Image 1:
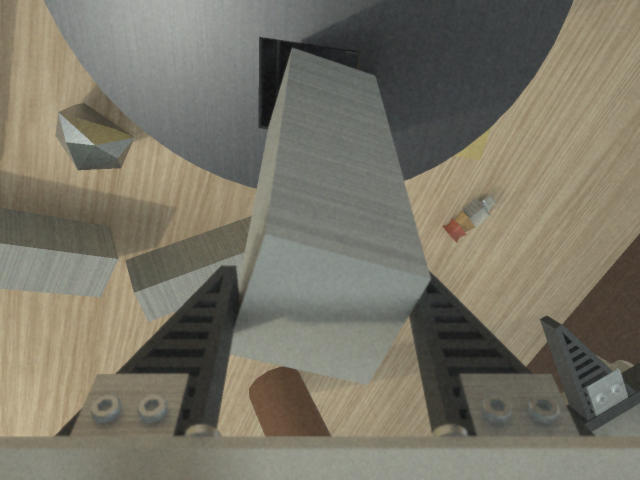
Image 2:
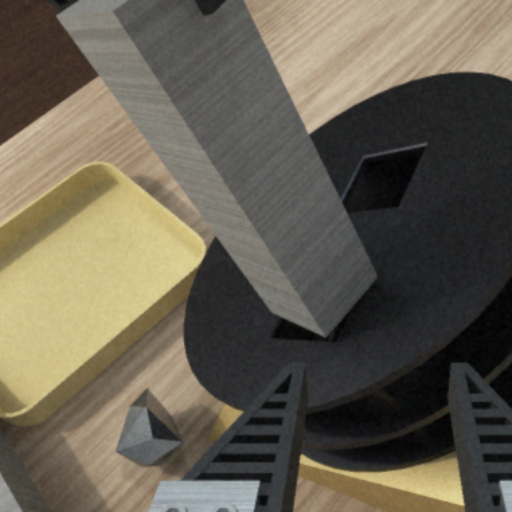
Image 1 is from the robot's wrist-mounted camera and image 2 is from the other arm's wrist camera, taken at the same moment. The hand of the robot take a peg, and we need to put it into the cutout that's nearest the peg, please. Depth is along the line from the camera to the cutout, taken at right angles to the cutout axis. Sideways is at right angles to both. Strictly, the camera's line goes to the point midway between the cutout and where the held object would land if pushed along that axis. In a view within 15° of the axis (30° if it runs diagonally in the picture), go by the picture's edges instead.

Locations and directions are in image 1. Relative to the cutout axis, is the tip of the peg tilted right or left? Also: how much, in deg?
left, 7°
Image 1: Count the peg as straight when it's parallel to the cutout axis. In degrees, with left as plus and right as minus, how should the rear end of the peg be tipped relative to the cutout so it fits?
+7°
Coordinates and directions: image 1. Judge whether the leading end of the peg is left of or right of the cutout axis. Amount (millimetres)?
right, 7.3 mm
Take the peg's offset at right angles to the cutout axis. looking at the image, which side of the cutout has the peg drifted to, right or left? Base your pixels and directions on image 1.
right
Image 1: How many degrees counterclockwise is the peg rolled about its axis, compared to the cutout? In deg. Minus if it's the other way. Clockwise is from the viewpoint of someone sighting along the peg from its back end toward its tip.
-13
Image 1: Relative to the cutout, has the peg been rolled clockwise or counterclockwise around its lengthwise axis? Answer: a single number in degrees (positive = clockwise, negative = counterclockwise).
13
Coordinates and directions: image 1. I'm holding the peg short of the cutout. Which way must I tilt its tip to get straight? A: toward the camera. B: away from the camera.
A
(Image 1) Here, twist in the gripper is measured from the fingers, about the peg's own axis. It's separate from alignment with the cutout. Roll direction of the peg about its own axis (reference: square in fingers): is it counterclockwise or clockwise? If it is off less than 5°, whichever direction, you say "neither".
clockwise
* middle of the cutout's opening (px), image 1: (306,92)
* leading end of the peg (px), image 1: (320,102)
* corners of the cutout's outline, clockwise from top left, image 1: (261,39), (358,53), (346,140), (260,126)
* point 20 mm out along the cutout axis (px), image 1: (297,113)
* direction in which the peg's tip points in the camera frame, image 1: [0.00, -0.58, 0.82]
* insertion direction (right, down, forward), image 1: [0.17, -0.65, 0.74]
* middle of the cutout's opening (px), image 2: (320,301)
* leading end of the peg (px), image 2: (323,295)
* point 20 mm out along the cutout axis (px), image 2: (293,275)
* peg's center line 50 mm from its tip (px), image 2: (272,209)
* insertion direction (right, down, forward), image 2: [0.52, 0.54, 0.67]
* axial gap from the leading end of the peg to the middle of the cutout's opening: 5.7 mm
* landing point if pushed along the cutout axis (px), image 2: (331,302)
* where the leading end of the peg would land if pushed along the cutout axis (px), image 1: (322,96)
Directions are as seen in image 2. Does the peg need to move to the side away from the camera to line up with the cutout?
Yes
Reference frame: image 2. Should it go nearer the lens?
No
